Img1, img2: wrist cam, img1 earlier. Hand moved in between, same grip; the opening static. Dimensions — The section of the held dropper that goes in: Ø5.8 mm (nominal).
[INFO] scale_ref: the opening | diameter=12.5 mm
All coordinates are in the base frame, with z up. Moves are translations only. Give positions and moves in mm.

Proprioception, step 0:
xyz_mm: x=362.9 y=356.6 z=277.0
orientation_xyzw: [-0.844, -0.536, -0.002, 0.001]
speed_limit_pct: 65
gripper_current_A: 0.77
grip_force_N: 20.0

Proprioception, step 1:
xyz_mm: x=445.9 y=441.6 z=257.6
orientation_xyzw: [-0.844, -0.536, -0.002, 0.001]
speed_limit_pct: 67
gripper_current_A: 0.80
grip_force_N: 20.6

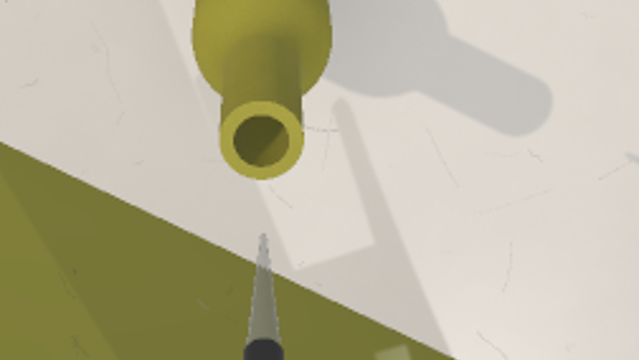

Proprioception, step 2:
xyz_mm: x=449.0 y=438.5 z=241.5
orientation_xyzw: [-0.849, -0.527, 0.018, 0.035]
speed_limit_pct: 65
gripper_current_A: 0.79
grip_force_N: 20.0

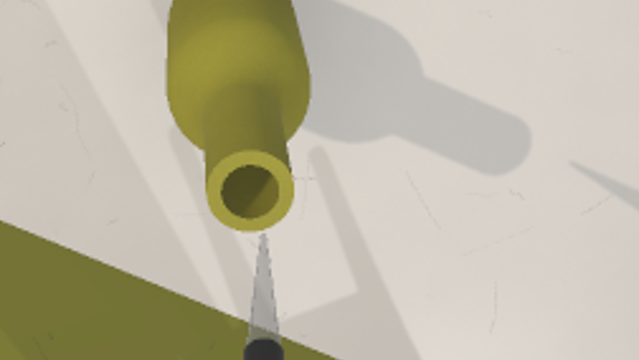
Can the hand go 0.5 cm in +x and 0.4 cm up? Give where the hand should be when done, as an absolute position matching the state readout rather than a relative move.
x=454.0 y=438.5 z=245.5
